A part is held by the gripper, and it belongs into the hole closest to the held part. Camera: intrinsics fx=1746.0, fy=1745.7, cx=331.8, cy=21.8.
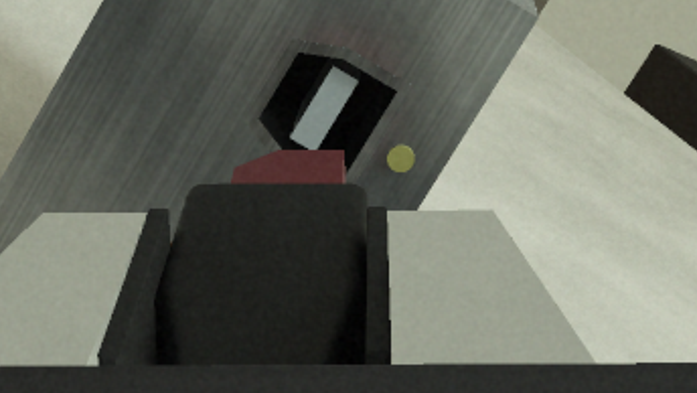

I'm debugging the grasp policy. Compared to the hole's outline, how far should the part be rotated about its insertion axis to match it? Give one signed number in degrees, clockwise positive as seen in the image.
31°
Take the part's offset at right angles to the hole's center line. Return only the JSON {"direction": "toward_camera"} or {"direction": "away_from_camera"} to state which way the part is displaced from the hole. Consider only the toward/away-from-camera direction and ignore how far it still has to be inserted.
{"direction": "away_from_camera"}
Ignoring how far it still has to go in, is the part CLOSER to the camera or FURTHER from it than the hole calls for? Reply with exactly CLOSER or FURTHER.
FURTHER
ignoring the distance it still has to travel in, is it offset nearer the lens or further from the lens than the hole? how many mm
further from the lens, 3 mm
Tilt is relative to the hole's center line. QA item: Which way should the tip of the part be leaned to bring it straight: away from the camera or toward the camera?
The tip should be leaned 3° away from the camera.
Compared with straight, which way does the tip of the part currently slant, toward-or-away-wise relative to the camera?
Toward the camera
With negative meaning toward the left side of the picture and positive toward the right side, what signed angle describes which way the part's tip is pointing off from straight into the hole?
-3°
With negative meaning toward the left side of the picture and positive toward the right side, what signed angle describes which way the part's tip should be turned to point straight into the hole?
+3°
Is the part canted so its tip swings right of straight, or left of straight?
Left
